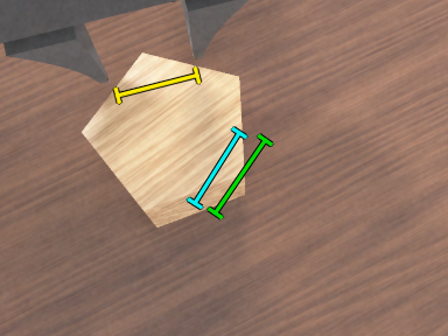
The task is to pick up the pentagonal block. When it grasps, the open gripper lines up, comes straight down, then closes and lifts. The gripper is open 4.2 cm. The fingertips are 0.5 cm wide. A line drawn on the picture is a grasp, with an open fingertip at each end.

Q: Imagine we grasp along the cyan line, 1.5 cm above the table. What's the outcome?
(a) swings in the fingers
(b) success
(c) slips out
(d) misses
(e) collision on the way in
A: e
